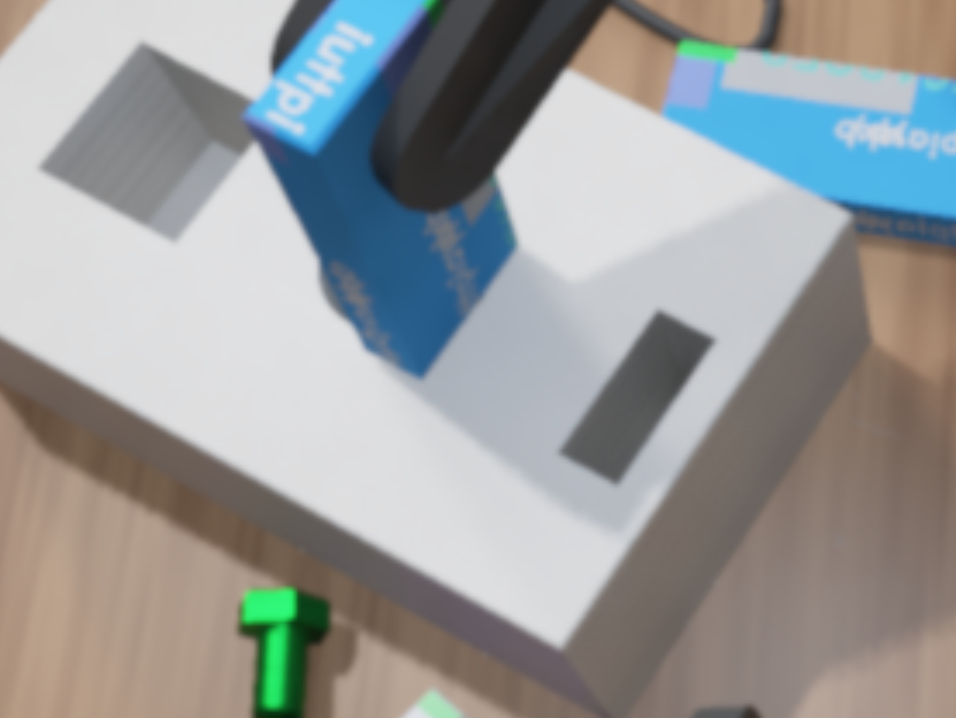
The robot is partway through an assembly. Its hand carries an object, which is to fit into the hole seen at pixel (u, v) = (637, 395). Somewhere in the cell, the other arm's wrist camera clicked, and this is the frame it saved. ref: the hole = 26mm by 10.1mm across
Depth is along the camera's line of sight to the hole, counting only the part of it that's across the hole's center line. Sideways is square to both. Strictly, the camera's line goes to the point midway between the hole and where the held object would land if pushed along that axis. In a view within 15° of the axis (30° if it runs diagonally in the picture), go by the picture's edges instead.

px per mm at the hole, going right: 7.1
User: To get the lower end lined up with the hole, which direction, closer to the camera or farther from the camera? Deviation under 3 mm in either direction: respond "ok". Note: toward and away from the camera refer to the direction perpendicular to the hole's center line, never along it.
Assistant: closer
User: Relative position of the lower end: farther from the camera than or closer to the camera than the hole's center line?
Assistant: farther
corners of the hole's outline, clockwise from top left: (657, 307), (717, 339), (617, 486), (556, 453)
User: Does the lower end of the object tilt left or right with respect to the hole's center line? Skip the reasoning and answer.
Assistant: left
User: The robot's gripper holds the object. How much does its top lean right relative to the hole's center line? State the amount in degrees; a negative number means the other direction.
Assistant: 4
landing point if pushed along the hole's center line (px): (446, 302)
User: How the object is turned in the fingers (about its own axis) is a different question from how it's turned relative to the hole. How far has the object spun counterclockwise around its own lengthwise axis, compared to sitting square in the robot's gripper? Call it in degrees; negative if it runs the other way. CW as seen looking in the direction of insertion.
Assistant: 15
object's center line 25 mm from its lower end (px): (404, 202)
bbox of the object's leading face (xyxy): [371, 222, 514, 378]
